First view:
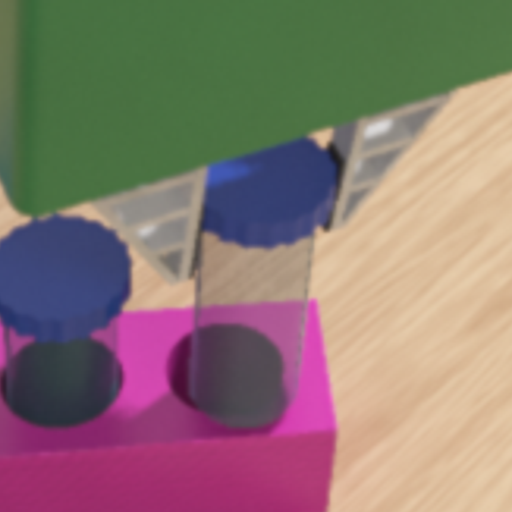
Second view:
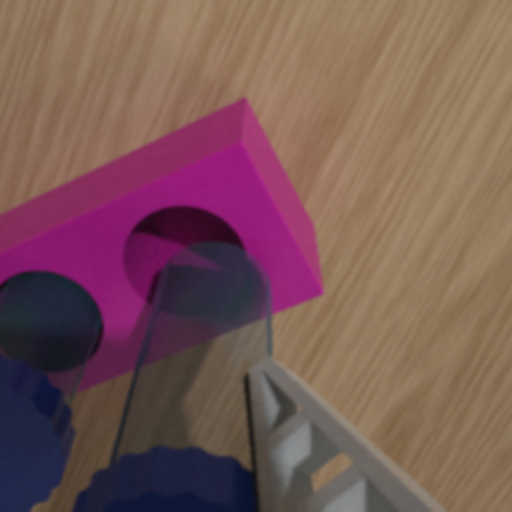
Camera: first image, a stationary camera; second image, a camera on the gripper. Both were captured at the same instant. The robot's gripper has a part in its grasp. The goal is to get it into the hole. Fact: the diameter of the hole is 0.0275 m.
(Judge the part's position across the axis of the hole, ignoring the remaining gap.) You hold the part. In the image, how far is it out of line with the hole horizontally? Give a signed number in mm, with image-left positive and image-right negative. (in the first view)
-4.5 mm
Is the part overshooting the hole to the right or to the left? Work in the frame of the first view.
right
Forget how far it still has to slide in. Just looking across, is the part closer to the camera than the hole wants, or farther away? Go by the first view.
closer
